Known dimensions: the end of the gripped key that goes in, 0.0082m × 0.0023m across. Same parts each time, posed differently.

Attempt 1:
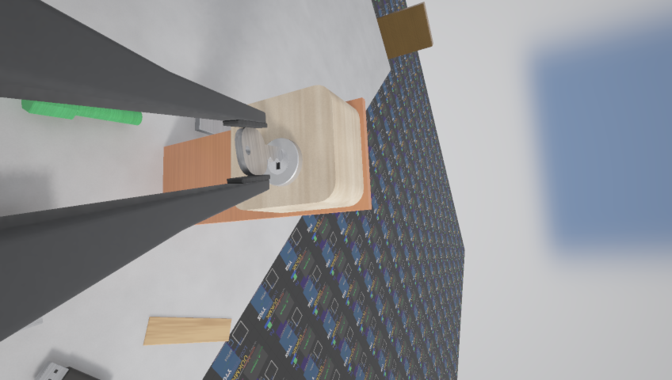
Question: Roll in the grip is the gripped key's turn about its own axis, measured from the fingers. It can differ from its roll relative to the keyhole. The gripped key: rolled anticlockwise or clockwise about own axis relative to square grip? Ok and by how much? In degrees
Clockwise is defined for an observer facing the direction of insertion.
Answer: anticlockwise, 7°
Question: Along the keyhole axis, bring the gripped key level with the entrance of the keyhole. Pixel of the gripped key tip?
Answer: [282, 155]
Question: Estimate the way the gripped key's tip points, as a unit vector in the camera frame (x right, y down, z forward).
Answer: [0.26, -0.05, 0.96]
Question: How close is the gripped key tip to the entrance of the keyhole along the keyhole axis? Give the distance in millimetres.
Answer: 1.1 mm

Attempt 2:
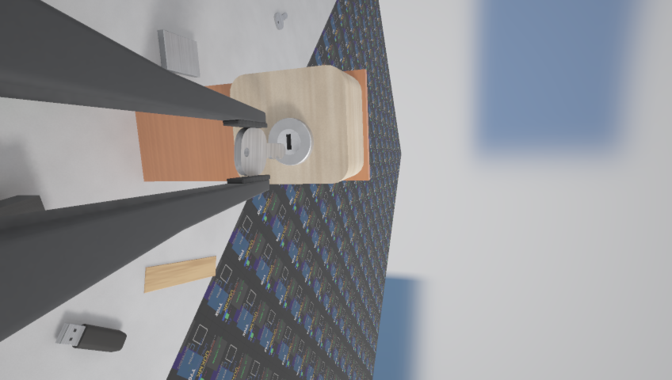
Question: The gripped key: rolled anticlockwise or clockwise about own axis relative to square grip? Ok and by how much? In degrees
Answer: clockwise, 6°
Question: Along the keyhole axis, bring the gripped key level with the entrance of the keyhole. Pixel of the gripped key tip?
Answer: [290, 150]
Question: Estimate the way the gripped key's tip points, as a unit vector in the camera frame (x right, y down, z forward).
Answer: [0.31, -0.12, 0.94]
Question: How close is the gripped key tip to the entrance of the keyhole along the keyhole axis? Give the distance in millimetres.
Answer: 7.9 mm

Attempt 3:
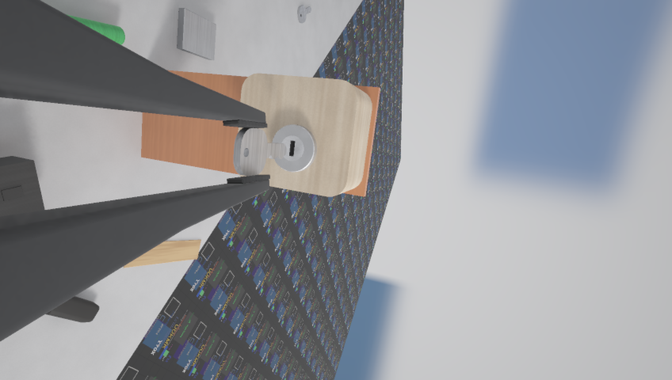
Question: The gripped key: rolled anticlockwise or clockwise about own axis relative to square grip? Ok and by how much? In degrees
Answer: clockwise, 9°
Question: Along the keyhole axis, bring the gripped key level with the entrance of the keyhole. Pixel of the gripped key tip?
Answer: [291, 150]
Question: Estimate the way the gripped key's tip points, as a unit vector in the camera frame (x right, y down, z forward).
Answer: [0.33, -0.12, 0.94]
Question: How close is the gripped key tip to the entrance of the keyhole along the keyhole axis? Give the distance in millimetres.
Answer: 7.9 mm

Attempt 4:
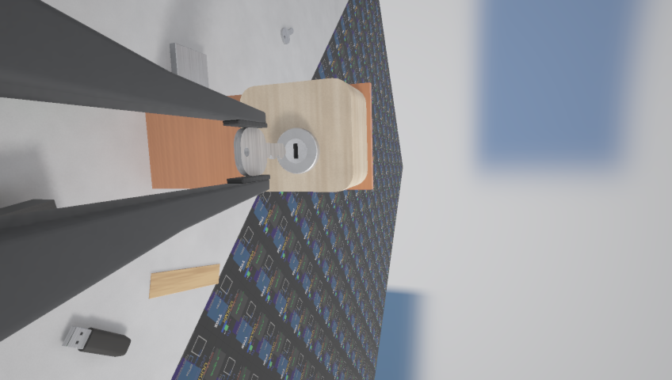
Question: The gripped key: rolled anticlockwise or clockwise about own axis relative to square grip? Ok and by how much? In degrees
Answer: 0°
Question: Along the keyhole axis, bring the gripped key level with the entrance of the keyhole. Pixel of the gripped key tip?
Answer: [295, 151]
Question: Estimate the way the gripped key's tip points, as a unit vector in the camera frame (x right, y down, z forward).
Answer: [0.31, -0.12, 0.94]
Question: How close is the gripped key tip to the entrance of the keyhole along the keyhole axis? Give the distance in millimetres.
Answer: 14.8 mm

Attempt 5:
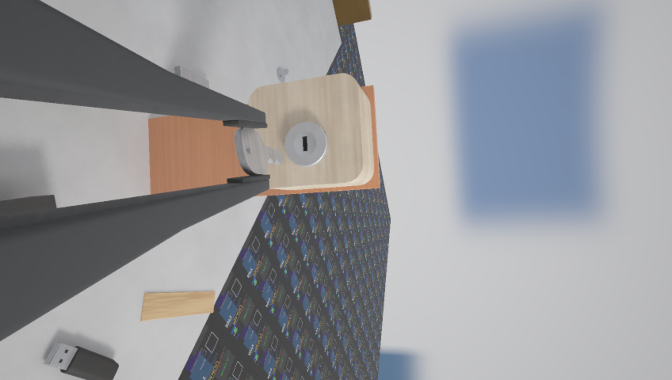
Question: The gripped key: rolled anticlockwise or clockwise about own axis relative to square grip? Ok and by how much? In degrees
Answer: anticlockwise, 12°
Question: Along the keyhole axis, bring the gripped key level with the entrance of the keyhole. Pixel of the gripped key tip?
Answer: [294, 162]
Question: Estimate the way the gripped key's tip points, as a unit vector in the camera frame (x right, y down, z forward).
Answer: [0.25, 0.00, 0.97]
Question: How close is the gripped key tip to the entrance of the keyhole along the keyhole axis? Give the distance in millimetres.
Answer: 17.3 mm

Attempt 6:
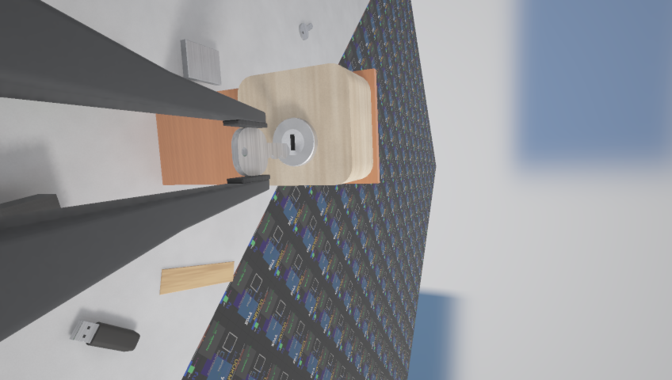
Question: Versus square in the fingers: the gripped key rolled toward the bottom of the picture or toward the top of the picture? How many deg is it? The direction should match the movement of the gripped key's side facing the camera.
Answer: 0°
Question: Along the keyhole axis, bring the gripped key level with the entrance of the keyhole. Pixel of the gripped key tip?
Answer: [292, 150]
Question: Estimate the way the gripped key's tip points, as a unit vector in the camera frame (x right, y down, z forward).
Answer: [0.40, -0.12, 0.91]
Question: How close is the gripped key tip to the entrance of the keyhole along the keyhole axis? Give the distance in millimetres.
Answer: 5.0 mm
